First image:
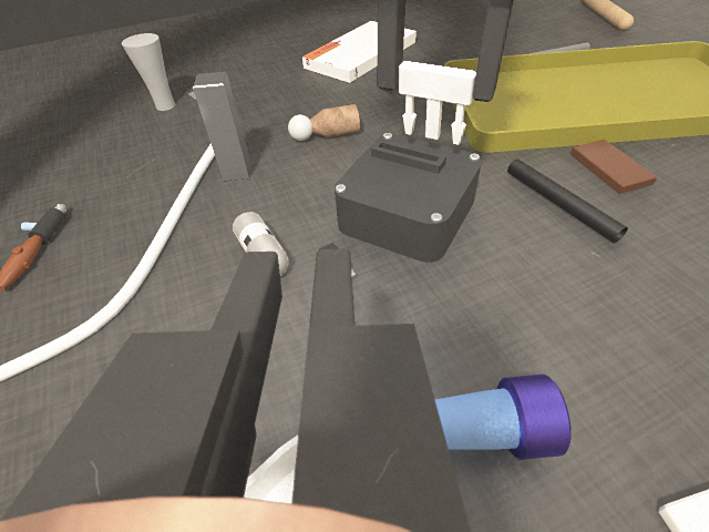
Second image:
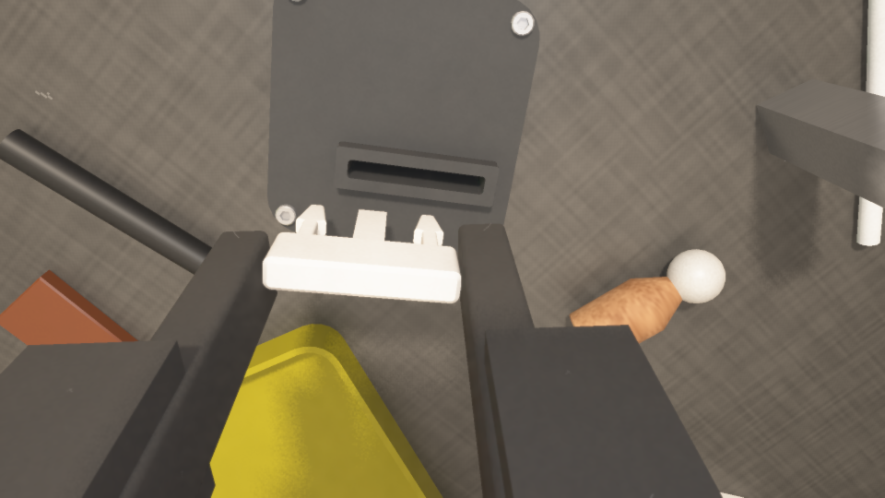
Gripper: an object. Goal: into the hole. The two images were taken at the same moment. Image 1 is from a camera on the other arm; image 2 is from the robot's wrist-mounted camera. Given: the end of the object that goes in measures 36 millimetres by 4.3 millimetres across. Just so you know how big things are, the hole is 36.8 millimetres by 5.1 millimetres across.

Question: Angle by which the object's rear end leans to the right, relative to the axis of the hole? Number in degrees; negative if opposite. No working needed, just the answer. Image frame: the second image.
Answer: 1
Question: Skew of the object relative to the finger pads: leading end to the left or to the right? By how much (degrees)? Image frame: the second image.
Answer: left, 1°
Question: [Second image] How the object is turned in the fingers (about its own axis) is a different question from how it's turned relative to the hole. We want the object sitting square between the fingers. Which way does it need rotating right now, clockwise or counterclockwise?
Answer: It needs rotating counterclockwise, by 8°.
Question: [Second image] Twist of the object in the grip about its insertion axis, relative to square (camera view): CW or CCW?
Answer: CW
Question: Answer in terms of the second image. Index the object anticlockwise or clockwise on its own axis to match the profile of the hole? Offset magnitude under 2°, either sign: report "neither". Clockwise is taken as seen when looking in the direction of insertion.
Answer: neither
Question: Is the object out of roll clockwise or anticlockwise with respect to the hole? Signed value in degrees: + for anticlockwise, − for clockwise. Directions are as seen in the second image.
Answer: 1
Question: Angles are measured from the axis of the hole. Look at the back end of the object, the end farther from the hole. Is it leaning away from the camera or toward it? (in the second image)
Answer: Toward it
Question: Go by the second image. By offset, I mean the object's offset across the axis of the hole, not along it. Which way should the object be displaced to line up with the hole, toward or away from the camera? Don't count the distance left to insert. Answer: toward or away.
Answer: toward
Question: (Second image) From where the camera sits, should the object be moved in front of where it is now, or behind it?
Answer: in front
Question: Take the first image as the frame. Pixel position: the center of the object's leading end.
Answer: (432, 137)
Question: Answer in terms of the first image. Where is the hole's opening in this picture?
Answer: (408, 151)
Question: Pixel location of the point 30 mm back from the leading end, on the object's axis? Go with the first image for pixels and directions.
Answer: (435, 86)
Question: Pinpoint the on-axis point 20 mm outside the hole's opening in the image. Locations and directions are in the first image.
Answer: (409, 120)
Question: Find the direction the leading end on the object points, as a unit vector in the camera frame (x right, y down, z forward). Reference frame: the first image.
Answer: [0.08, 0.66, 0.75]
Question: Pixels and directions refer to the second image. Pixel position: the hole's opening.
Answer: (416, 177)
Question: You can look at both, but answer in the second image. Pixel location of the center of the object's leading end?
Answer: (372, 217)
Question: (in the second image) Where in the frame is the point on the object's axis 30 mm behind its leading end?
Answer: (365, 263)
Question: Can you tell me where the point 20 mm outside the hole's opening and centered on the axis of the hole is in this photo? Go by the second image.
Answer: (416, 202)
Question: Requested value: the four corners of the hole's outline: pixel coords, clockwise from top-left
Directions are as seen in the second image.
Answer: (348, 159), (485, 177), (482, 194), (346, 177)
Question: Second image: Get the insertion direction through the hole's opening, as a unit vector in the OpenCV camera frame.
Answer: [-0.04, -0.40, 0.91]
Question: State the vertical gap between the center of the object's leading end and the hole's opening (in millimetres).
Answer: 6.4 mm
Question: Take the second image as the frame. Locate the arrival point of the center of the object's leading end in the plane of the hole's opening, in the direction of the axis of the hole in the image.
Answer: (373, 209)
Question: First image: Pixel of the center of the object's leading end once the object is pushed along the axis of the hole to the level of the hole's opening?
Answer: (431, 146)
